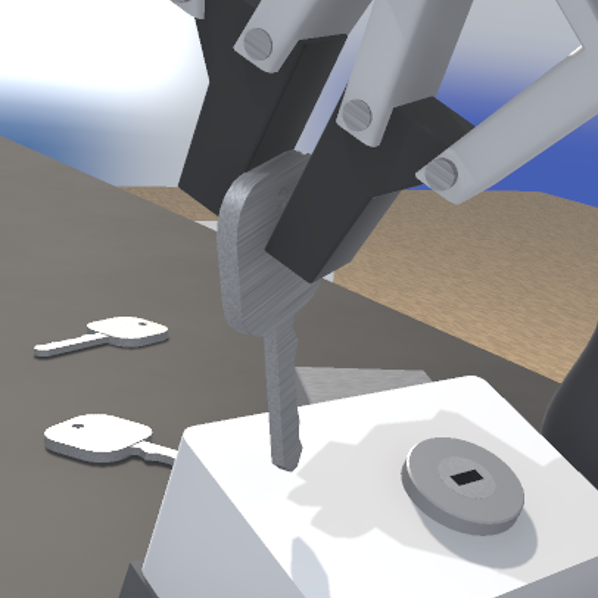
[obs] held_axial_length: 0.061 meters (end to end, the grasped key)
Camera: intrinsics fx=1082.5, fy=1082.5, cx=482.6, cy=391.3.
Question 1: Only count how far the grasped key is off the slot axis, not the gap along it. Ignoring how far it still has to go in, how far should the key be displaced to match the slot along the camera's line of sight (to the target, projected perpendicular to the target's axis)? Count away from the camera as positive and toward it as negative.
+23.2 mm
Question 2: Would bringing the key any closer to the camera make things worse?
Yes
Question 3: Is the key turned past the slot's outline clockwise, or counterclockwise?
counterclockwise
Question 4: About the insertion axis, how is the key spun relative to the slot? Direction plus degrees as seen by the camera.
CCW 25°
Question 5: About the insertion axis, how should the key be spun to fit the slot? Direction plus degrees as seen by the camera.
CW 25°
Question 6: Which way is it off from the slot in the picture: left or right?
Left
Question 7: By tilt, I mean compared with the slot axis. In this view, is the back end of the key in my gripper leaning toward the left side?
Yes
